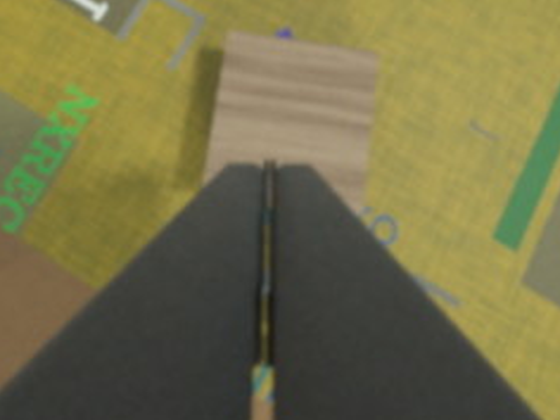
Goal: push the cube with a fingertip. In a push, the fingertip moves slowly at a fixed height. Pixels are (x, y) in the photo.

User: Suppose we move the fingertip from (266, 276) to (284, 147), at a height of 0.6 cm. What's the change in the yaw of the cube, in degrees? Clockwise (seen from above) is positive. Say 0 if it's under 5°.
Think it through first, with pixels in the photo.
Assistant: In the photo, it goes mostly up.
The center of mass is at (291, 122).
The push's line passes through the center of mass.
Pushing up, through the center of mass, slides it with almost no turn.
Answer: 0
